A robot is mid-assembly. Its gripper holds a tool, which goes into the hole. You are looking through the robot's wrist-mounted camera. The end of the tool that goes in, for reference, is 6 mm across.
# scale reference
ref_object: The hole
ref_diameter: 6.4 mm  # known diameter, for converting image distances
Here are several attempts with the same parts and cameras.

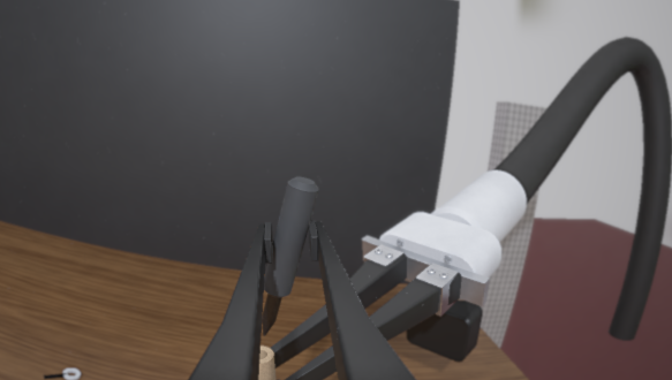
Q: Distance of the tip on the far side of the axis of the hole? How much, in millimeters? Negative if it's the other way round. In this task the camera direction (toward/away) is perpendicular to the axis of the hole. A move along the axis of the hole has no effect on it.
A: -0.4
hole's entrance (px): x=259, y=354
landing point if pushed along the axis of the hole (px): x=266, y=354
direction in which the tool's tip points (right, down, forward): [-0.23, 0.97, 0.12]

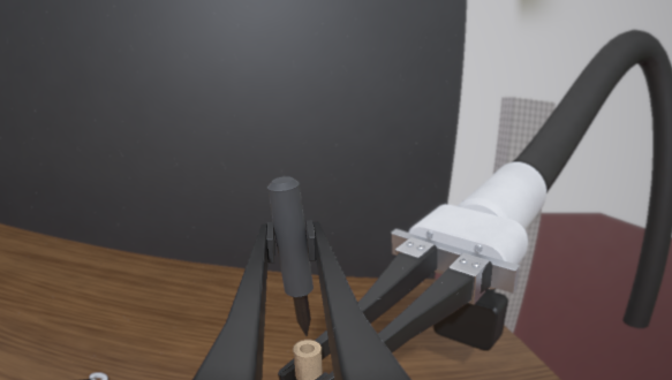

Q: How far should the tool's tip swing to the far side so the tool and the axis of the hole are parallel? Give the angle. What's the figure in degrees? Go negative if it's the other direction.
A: 0

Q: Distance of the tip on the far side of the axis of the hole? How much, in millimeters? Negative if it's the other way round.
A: -1.7
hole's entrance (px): x=307, y=348
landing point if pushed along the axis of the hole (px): x=307, y=351
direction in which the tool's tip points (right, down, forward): [0.13, 0.98, 0.15]

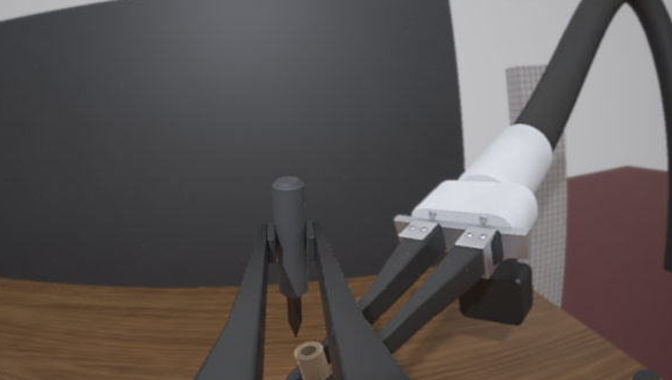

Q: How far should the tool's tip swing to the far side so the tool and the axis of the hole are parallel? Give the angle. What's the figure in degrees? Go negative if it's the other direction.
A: -4

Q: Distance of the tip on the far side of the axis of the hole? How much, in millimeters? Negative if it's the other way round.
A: 6.5
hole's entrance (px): x=308, y=350
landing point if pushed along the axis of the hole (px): x=298, y=343
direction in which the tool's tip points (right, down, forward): [0.04, 0.99, 0.15]

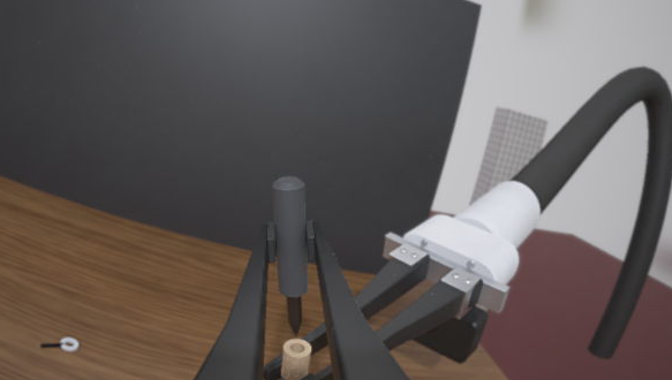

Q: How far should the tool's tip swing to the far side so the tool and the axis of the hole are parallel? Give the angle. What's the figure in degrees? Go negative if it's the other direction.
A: 2

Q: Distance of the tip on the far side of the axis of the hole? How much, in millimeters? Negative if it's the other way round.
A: -0.4
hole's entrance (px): x=297, y=347
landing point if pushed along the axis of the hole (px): x=294, y=348
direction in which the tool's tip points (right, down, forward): [0.04, 0.99, 0.15]

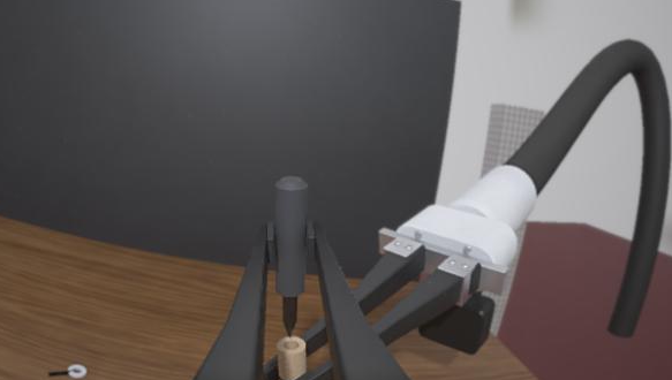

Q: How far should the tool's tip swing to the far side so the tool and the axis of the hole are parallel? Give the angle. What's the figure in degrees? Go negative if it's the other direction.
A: 0

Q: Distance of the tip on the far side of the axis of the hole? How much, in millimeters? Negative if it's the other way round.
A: 1.5
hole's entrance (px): x=291, y=345
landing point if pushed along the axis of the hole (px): x=289, y=343
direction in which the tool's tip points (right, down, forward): [-0.02, 0.99, 0.15]

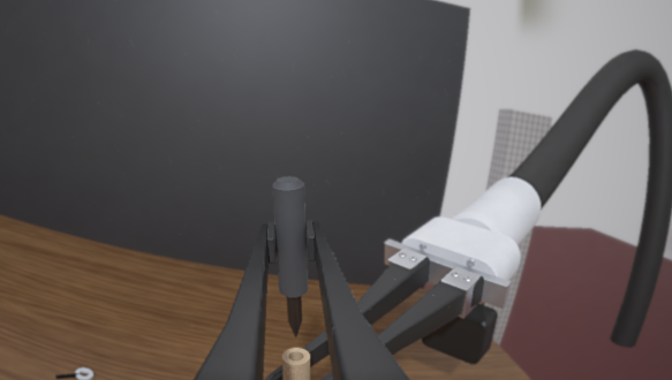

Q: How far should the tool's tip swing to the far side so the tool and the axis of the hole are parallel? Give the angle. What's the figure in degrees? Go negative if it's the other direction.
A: 0

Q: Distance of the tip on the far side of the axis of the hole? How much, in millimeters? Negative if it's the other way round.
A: 0.1
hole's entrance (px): x=296, y=356
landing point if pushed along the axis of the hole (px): x=296, y=356
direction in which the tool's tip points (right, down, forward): [0.04, 0.99, 0.15]

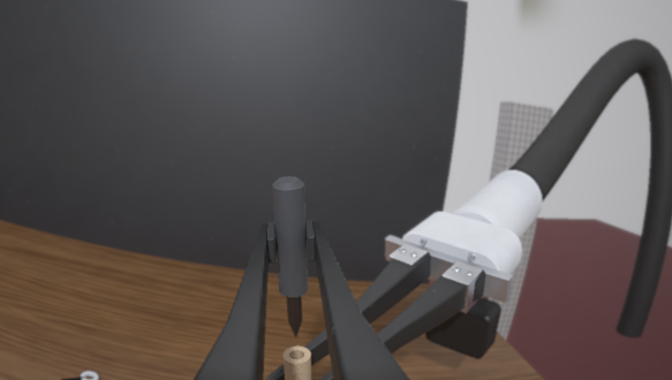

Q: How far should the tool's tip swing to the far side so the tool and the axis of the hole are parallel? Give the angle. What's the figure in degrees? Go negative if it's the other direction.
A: 0

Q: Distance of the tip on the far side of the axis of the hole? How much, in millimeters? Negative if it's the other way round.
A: 0.0
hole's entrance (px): x=296, y=354
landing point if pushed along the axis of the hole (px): x=296, y=354
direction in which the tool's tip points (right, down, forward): [0.04, 0.99, 0.15]
